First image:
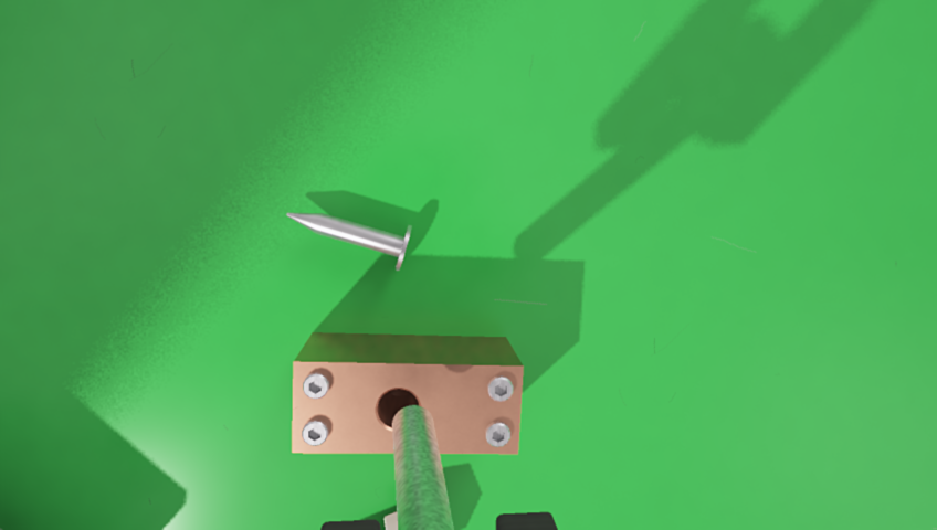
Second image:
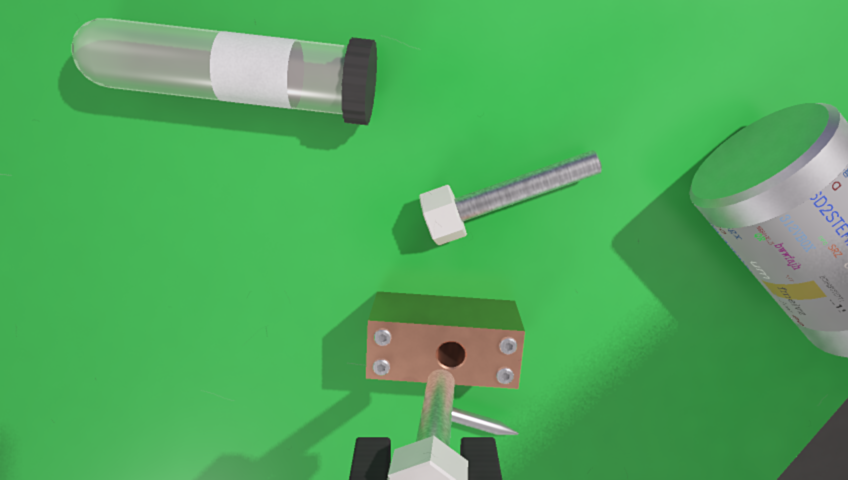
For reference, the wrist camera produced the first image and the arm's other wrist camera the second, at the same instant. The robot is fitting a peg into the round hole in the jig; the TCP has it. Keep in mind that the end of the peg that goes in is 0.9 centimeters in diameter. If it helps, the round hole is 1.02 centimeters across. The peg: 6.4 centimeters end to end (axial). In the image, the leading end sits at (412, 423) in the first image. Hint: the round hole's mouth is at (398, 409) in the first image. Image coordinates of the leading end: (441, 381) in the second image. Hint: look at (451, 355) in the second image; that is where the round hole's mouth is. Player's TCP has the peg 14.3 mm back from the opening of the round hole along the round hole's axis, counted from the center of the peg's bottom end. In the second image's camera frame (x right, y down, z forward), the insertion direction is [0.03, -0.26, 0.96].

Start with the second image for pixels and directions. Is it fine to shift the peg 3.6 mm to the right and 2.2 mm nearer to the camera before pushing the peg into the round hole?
No. Swing the peg's tail end 3.0° to the right and 5.6° further from the camera, pivoting on its leading end. Then make that move, and push it straight in.

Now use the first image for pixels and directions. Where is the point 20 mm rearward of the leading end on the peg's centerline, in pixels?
(418, 472)

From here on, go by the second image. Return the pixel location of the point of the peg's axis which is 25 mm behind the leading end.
(436, 417)

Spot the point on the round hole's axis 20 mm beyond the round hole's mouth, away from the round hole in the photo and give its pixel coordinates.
(452, 384)

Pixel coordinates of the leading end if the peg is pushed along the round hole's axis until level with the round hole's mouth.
(441, 360)

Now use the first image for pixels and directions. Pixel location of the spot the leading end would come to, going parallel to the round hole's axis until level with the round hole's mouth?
(412, 400)

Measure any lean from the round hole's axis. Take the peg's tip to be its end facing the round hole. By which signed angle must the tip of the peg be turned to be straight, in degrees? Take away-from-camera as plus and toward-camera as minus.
+5.3°

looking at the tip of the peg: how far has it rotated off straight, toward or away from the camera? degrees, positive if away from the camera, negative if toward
-5.3°
